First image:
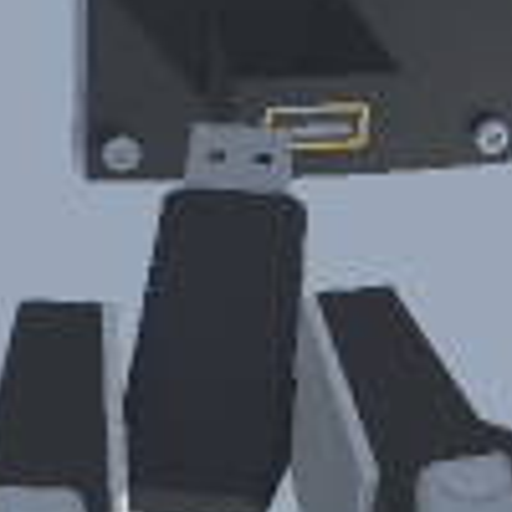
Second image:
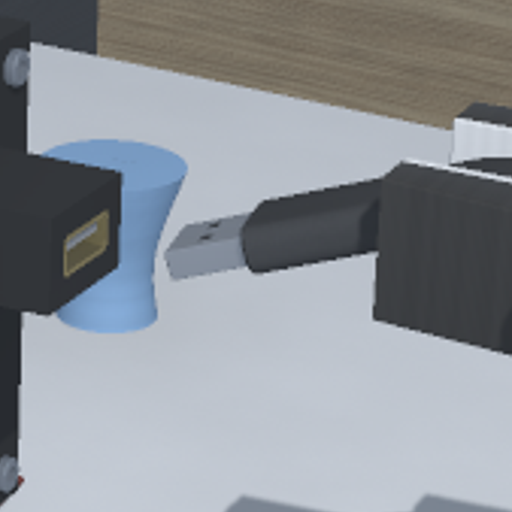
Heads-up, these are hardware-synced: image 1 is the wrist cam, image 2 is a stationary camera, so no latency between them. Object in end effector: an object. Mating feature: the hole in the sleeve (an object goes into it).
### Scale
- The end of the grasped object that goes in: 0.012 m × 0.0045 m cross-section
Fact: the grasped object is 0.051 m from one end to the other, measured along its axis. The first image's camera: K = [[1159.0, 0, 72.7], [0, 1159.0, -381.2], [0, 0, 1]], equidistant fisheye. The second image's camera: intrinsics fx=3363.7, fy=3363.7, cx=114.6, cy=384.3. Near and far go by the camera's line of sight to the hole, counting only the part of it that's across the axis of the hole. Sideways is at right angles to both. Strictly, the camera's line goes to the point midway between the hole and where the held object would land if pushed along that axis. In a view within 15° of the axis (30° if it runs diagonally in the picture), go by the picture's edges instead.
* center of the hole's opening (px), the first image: (315,127)
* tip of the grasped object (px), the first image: (242,138)
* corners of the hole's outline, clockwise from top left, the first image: (270,112), (363,108), (359,141), (268,145)
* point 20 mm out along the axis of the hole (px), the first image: (349,198)
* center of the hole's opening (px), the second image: (85,243)
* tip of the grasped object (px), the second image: (177,253)
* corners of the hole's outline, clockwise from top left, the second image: (66,241), (105,214), (104,245), (65,272)
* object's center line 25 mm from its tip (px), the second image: (342,221)
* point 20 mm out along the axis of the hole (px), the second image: (214,271)
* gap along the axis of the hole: 9.3 mm
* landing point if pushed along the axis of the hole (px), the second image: (119,240)
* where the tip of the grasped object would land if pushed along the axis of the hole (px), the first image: (232,107)

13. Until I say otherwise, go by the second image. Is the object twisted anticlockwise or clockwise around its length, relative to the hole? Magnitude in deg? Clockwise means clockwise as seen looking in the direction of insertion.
anticlockwise, 1.0 degrees

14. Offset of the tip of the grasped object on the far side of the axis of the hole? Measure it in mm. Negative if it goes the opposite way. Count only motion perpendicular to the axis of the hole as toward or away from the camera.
+11.5

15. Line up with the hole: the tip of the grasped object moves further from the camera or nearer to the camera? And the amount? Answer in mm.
nearer, 11.5 mm
